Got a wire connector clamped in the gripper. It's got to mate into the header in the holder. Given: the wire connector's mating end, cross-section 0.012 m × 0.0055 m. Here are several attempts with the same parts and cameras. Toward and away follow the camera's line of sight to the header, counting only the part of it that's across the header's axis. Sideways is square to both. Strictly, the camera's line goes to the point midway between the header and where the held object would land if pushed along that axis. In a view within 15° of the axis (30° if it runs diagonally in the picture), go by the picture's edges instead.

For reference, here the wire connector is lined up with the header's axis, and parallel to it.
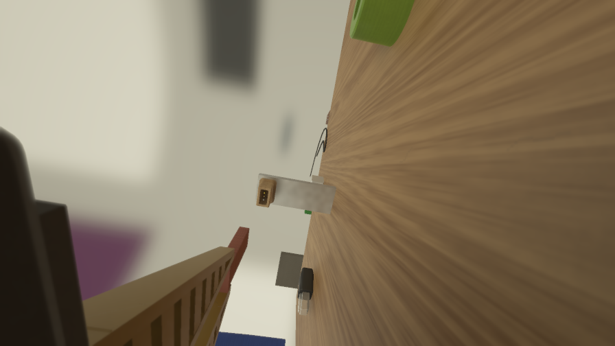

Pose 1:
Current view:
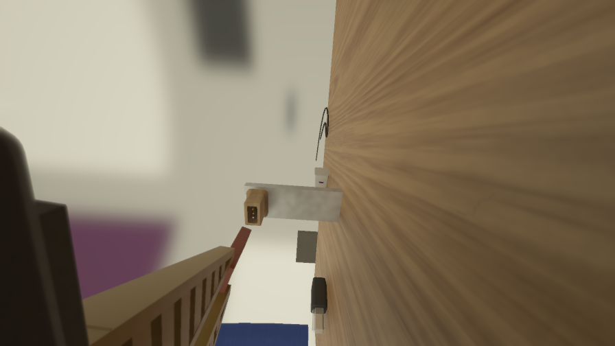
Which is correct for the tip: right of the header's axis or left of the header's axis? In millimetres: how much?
0.3 mm right

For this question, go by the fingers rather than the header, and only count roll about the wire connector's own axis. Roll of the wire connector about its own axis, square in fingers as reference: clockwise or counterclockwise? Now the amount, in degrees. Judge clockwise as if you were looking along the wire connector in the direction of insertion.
13.1° clockwise

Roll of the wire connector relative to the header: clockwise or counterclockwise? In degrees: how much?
19.8° clockwise
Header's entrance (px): (252, 214)

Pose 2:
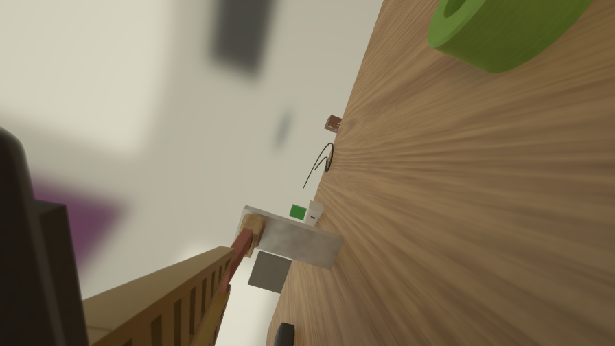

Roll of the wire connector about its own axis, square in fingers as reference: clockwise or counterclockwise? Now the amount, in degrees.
7.1° clockwise

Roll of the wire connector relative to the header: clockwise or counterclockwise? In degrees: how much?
2.2° counterclockwise
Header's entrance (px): (245, 244)

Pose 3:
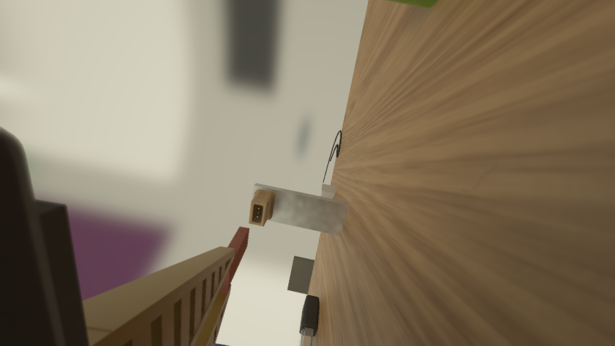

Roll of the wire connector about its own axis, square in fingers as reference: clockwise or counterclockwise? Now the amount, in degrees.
0.0°

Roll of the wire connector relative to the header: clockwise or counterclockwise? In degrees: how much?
0.0°
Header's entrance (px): (257, 213)
